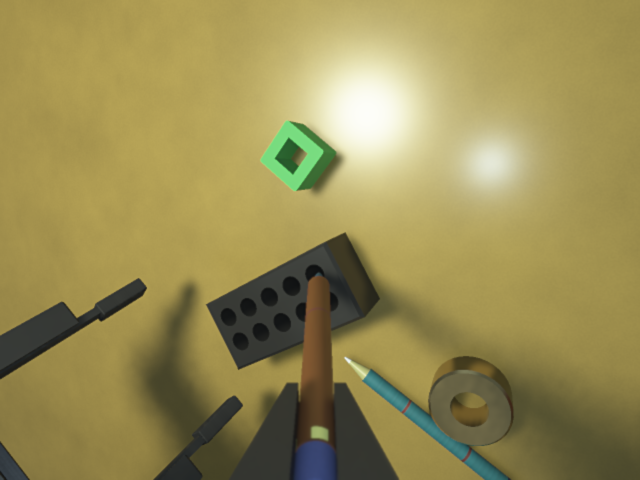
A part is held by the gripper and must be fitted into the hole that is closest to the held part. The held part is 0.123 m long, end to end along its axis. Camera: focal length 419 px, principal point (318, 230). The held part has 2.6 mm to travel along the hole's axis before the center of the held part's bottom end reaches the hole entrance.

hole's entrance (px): (314, 274)
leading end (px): (318, 272)
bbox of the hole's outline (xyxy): [305, 264, 324, 284]
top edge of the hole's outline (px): (314, 264)
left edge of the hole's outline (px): (305, 273)
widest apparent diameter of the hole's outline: 21 px
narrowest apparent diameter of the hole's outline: 19 px
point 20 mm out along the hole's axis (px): (297, 285)
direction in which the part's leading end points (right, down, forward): [0.01, -0.30, 0.95]
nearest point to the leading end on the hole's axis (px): (312, 275)
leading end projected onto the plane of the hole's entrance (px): (320, 271)
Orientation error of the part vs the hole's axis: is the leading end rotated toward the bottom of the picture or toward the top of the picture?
up
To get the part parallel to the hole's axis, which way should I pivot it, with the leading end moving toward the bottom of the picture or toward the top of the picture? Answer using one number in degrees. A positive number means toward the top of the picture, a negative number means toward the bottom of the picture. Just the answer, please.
-8
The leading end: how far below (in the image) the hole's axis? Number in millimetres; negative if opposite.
-1.9
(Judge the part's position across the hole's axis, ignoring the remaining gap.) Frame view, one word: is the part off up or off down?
up
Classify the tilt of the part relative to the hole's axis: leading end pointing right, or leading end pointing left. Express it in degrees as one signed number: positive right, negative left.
-21
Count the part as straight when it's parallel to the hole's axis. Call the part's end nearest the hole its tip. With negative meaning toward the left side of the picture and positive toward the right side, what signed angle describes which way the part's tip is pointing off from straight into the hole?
-21°
